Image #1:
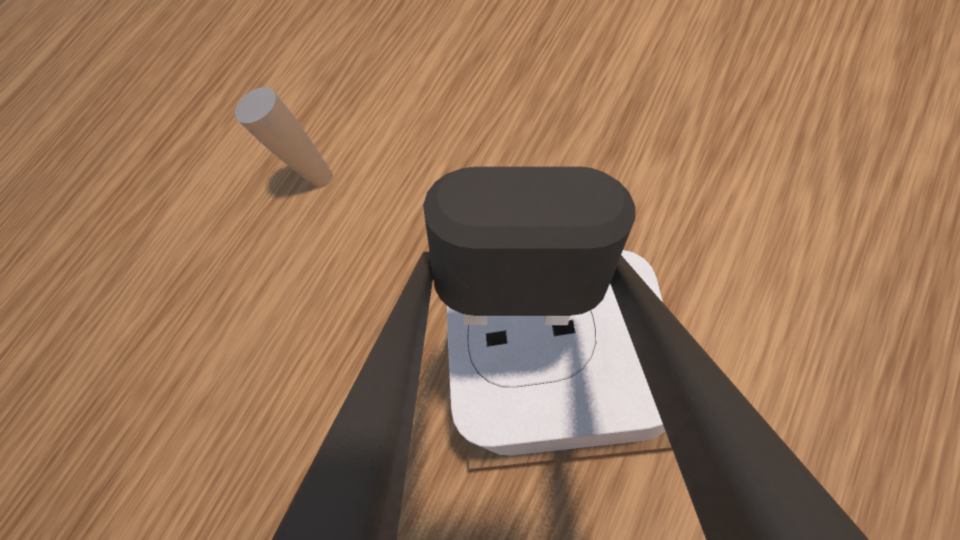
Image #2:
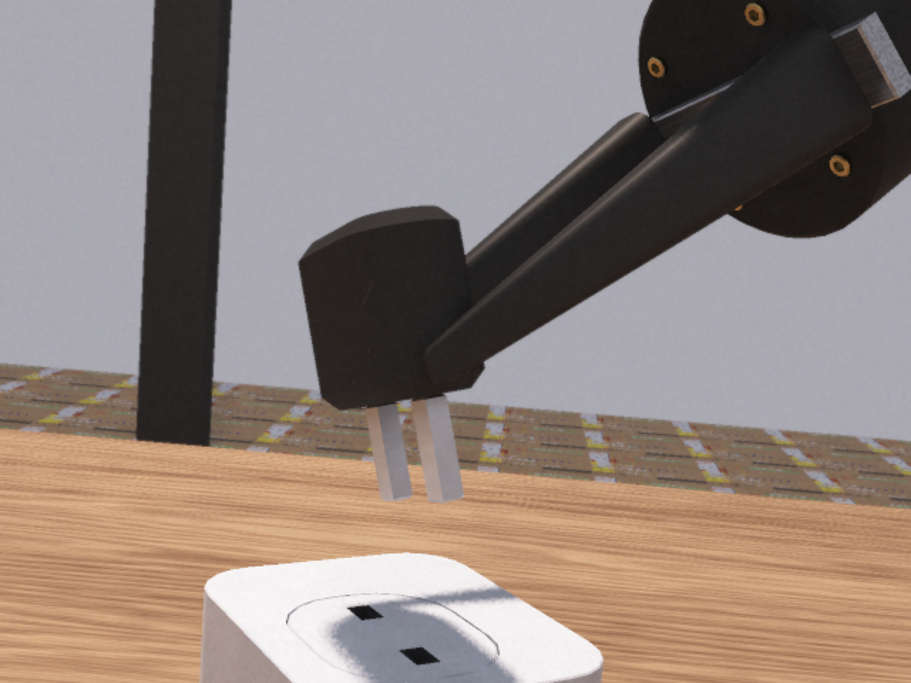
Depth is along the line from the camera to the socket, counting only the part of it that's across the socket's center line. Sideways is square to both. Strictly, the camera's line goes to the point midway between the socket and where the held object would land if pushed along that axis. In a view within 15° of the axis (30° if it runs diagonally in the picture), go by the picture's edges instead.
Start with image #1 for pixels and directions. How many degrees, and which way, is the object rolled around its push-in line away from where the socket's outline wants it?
3° clockwise.

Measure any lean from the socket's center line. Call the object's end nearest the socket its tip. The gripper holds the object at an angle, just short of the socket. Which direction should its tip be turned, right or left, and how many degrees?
Right, 17 degrees

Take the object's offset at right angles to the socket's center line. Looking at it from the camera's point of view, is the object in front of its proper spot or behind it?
front

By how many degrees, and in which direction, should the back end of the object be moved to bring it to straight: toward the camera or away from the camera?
2°, toward the camera
